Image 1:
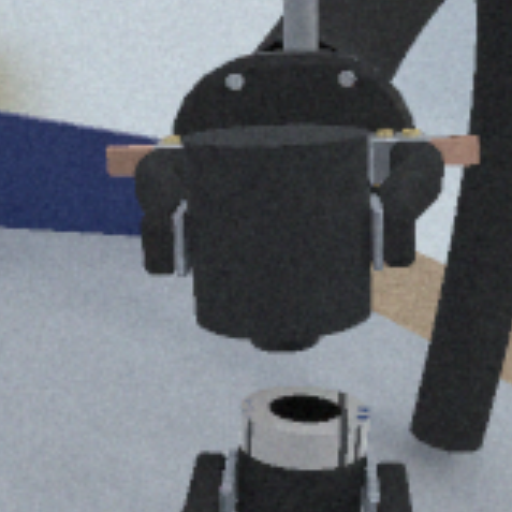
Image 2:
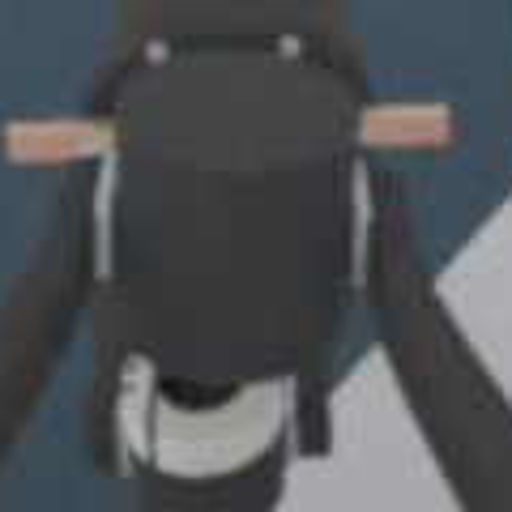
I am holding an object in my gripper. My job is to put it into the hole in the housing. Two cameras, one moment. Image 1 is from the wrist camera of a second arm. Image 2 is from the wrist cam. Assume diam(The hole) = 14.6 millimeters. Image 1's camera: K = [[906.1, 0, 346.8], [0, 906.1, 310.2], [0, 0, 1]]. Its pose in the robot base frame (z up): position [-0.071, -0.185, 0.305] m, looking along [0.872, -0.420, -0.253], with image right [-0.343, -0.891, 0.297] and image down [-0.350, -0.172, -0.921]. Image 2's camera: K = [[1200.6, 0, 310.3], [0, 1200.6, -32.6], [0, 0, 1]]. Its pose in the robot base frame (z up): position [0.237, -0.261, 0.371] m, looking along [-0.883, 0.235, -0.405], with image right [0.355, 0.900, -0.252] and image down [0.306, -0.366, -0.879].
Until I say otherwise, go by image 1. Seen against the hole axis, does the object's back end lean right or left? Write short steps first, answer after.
Tip at (285, 341)
30 mm back along its center line: (278, 191)
If it were straight, that would be at (294, 190)
The difference has a component of 16.1 px left
At about 5.3 px/mm, that's 16.1 / 5.3 = 3.0 mm
Its back end leans asin(3.0 / 30) = 6° that way, so its tip points right
Answer: left

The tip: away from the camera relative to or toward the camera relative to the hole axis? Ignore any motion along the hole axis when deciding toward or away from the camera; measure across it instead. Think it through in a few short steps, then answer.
Image 1: tip at (285, 341), hole at (305, 408)
Image 2: tip at (226, 338), hole at (201, 379)
Let g be the gap along the axis, d the offset away from image 1's camera, and s the offset to the right in image 1
s ≈ -4.7 mm
In image 1 it looks 13.0 mm out along the axis: 0.93 g + 0.37 d + 0.01 s = 13.0
In image 2 it looks 5.4 mm out along the axis: 0.73 g - 0.68 d + 0.07 s = 5.4
Solving: g = 12.2 mm, d = 4.6 mm
Answer: away
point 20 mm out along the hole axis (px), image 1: (311, 311)
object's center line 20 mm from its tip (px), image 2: (232, 228)
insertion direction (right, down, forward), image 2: [0.03, 0.91, 0.41]
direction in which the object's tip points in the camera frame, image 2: [-0.07, 0.92, 0.38]
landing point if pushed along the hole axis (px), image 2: (230, 398)
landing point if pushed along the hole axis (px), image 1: (282, 398)

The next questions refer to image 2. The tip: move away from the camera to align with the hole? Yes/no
yes

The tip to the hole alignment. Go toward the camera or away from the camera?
away
